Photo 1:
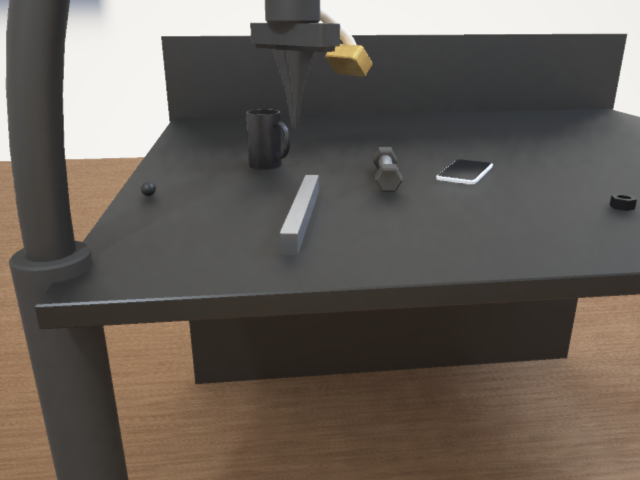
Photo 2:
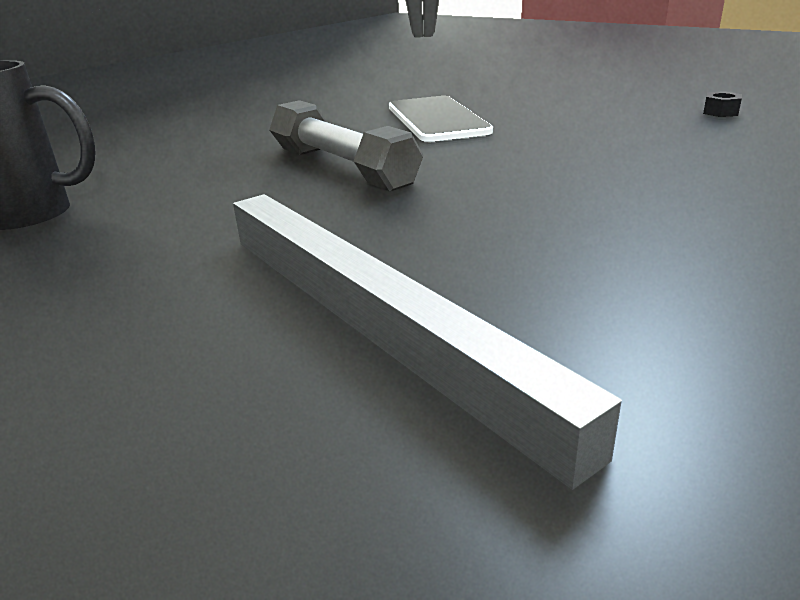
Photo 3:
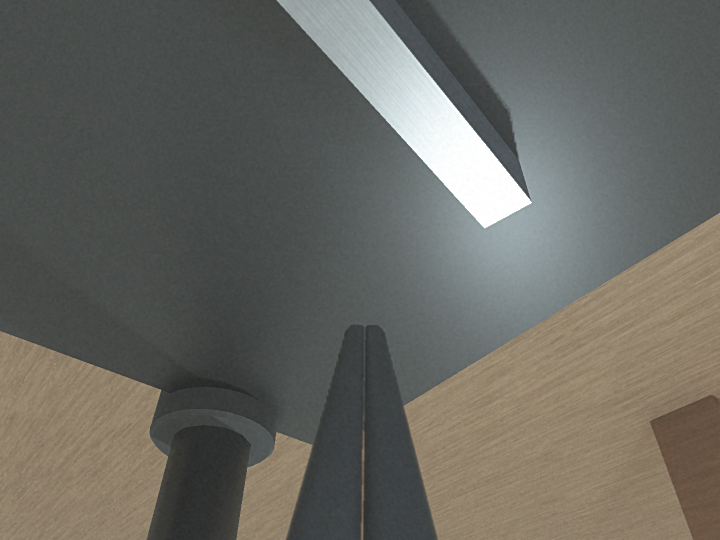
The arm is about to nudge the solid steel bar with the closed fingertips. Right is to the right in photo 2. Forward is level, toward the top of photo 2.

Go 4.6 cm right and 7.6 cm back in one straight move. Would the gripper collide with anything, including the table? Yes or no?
No
